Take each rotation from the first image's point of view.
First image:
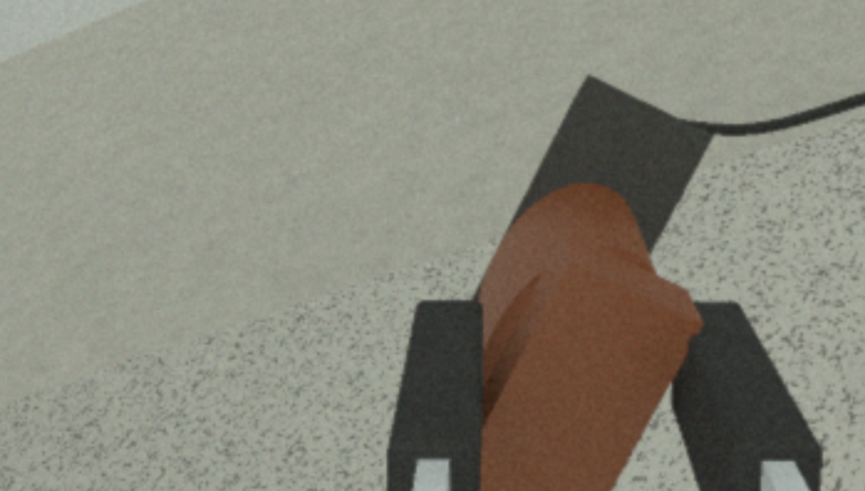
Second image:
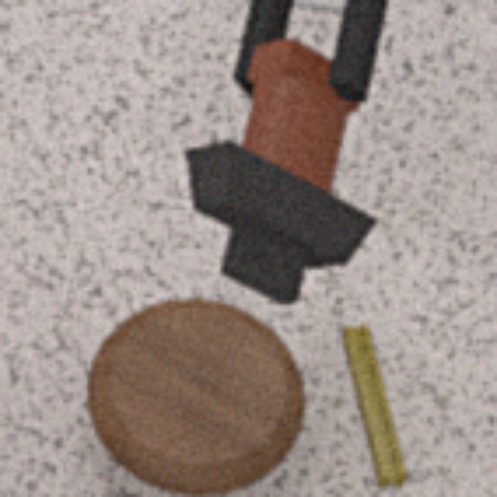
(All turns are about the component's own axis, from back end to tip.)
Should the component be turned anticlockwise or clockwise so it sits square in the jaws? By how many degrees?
Anticlockwise, 26°
